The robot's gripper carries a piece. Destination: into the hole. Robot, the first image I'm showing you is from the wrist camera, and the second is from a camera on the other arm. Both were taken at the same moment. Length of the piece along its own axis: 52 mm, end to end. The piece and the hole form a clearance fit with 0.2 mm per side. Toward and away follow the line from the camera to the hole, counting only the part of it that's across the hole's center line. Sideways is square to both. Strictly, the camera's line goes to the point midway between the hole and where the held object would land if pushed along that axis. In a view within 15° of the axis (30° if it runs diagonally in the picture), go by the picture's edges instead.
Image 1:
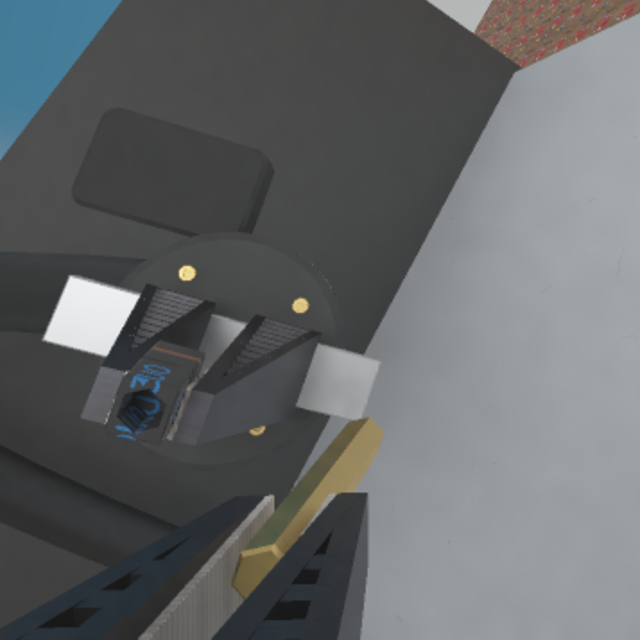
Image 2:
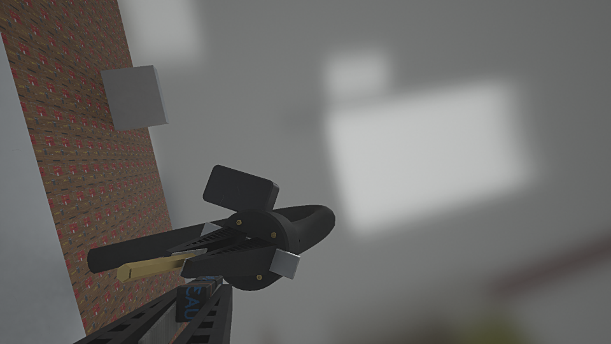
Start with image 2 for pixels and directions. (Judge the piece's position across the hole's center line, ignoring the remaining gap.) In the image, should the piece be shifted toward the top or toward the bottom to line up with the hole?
Toward the bottom
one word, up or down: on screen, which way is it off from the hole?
up
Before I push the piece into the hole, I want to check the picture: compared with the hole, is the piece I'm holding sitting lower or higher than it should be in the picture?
higher
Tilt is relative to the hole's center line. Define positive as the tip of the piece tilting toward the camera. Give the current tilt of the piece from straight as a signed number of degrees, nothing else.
-11
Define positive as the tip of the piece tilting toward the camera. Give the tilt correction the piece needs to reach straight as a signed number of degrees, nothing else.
11
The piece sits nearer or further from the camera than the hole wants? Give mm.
Further, 31.4 mm.
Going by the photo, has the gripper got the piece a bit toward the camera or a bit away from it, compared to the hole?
A bit away from the camera, 31.4 mm.
